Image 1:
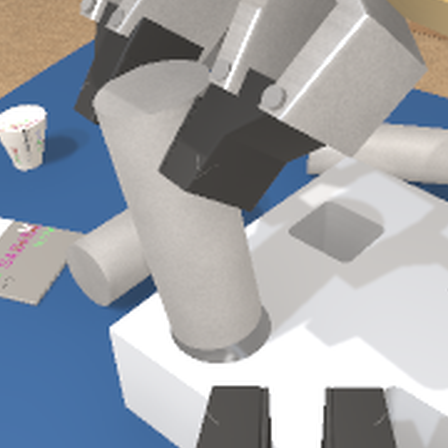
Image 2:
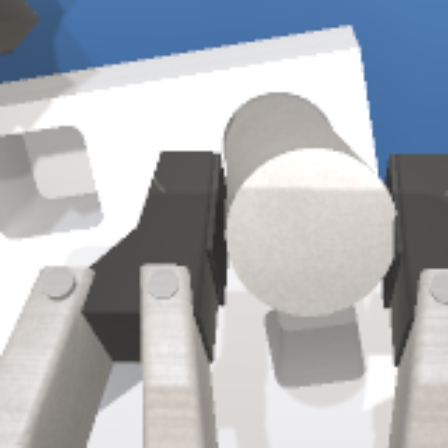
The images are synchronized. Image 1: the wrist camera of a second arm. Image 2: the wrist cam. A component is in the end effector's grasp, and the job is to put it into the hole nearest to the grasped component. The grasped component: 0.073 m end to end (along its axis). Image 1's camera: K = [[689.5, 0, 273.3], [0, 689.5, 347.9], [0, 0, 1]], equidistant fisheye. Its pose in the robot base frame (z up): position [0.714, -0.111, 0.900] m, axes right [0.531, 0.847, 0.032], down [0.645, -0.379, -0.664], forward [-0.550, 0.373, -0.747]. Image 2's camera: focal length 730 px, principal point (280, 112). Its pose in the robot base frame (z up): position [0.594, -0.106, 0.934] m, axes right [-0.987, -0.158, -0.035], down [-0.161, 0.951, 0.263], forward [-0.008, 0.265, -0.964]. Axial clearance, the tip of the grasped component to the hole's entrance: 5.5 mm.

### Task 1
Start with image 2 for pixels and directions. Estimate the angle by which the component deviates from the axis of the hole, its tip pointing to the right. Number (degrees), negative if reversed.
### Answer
-5
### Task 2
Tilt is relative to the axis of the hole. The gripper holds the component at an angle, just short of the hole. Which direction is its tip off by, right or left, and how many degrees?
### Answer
Left, 5 degrees
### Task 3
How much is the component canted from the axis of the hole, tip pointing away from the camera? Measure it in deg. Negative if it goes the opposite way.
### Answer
8
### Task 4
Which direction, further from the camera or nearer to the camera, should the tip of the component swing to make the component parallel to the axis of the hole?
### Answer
Nearer
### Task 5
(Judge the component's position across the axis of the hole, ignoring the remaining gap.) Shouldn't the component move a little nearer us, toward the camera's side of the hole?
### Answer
No
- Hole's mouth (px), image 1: (220, 325)
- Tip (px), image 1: (215, 314)
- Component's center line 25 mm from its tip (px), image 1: (196, 248)
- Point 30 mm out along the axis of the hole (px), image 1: (218, 245)
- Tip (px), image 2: (278, 148)
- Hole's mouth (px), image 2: (279, 147)
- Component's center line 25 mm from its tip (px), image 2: (286, 168)
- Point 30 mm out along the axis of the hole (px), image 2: (274, 189)
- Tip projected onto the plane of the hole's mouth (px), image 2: (279, 141)
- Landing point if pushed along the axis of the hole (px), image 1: (216, 327)
